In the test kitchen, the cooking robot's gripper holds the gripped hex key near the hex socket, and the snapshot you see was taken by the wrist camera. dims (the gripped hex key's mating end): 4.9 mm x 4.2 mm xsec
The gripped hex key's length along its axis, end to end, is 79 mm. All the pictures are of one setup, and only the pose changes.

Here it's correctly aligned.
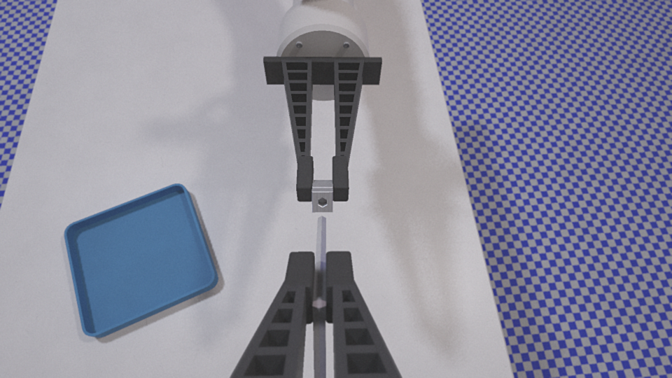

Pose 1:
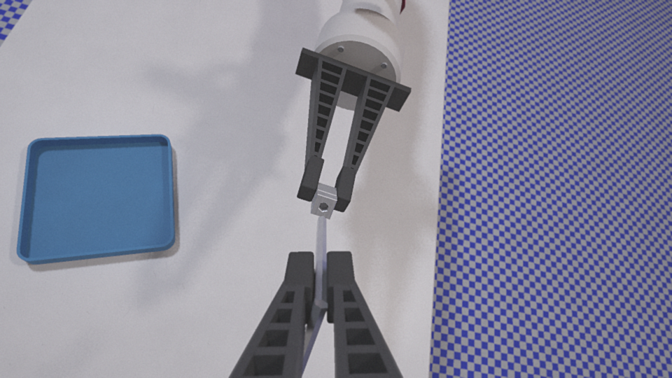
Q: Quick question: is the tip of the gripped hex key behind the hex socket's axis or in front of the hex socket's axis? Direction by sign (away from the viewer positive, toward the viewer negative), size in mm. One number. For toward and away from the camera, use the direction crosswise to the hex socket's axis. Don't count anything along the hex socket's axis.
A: -3
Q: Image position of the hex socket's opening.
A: [323, 207]

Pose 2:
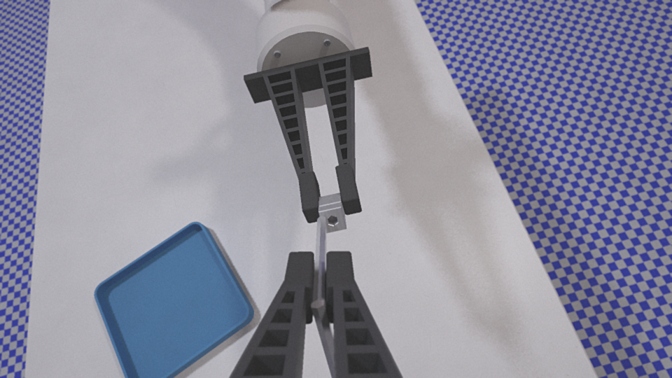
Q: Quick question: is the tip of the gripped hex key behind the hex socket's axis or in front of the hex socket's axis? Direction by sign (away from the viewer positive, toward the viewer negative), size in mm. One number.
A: -1
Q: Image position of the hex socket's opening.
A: [332, 220]

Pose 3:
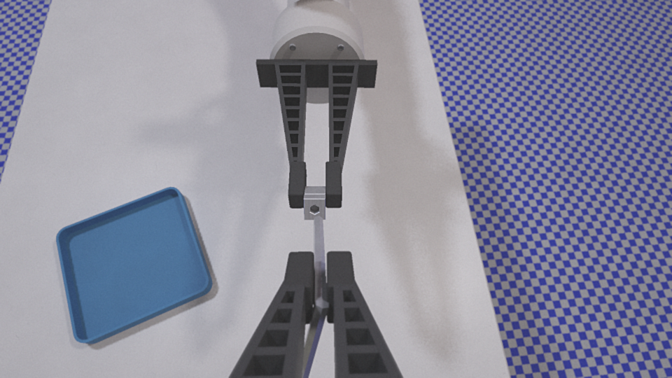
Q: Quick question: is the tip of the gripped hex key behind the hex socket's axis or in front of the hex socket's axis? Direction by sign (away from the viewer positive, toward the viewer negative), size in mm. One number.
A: -2
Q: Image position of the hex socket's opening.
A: [314, 209]

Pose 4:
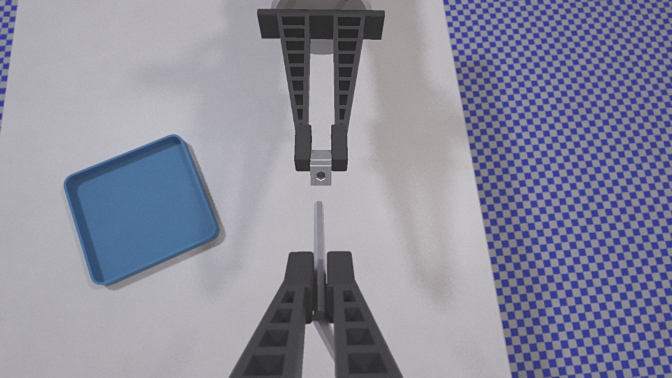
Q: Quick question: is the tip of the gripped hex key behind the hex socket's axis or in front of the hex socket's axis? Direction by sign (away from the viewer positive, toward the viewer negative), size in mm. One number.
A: 1
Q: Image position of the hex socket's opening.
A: [320, 175]

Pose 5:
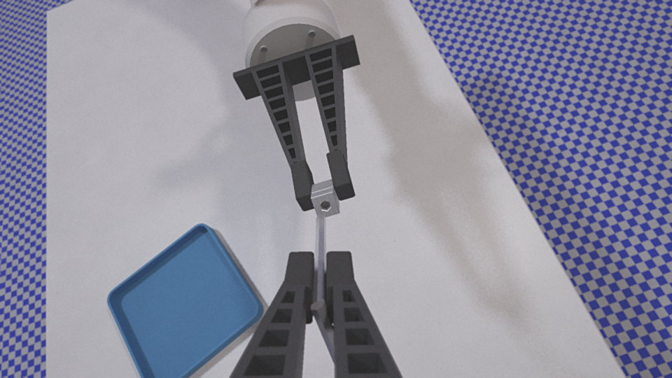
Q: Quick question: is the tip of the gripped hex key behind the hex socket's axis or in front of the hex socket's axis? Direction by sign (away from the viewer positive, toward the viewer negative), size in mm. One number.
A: 5
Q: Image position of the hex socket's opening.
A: [325, 205]

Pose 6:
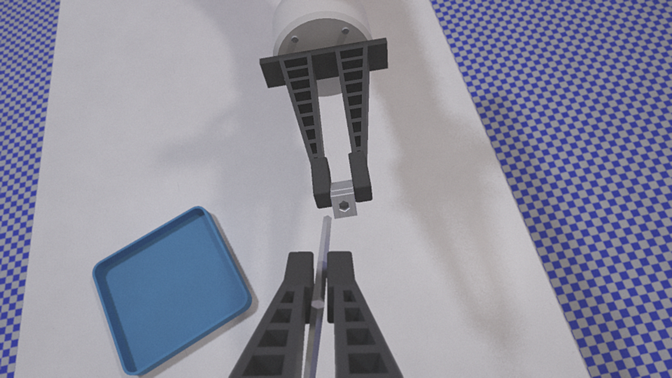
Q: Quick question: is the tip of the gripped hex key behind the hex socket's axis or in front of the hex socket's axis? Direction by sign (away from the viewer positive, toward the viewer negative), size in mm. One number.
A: 6
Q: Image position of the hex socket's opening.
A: [344, 206]

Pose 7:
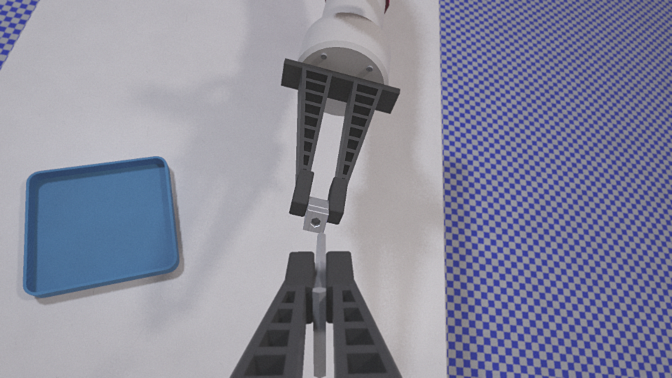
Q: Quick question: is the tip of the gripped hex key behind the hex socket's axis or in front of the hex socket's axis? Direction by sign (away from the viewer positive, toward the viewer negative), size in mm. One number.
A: -1
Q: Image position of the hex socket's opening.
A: [315, 222]
